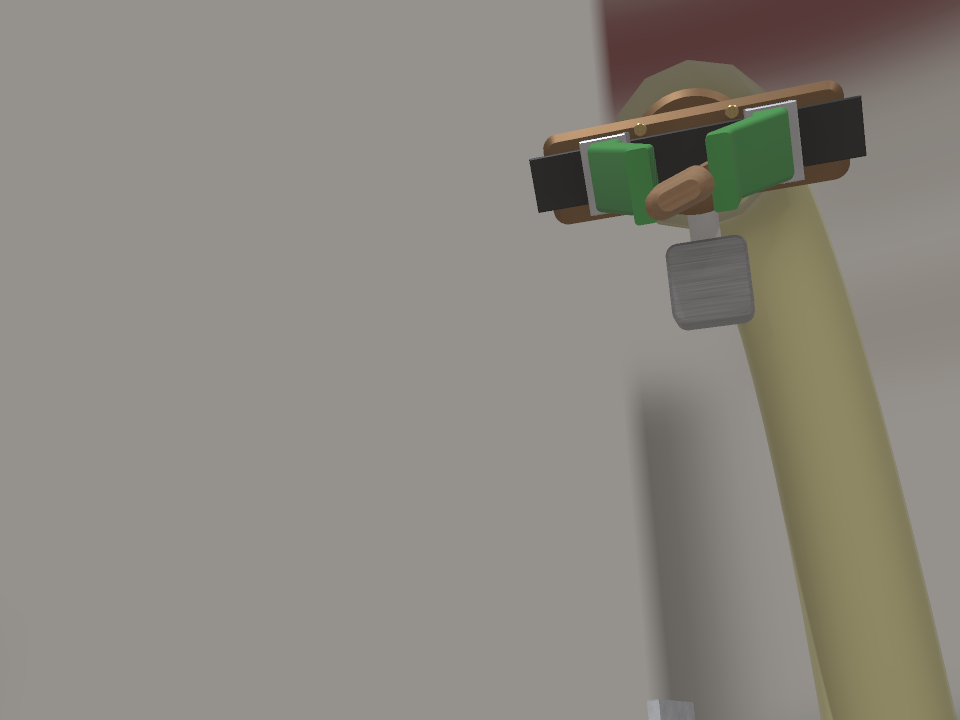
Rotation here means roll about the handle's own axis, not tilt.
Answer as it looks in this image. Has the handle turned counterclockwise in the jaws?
Yes

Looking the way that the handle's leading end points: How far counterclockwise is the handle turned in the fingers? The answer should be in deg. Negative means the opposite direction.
-19

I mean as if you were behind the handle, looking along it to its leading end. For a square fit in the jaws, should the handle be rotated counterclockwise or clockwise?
Counterclockwise
